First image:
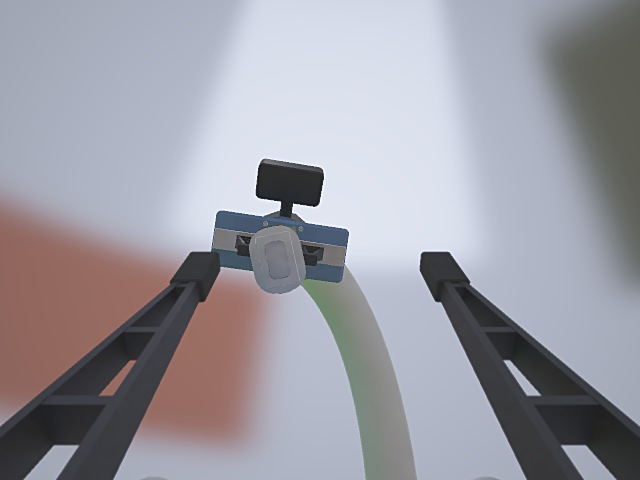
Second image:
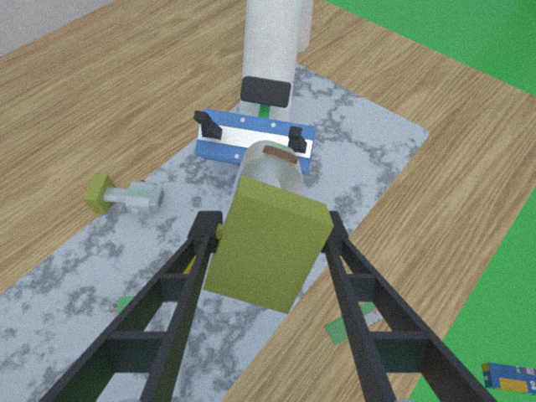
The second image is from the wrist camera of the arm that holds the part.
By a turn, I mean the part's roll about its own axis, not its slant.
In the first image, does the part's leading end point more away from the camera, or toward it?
Toward
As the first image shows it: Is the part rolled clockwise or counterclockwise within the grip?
Counterclockwise
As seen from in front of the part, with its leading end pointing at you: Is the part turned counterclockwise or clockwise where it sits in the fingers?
Counterclockwise
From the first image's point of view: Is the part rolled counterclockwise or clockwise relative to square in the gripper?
Counterclockwise
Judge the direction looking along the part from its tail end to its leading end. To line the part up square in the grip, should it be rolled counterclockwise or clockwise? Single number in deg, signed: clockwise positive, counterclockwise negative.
-21
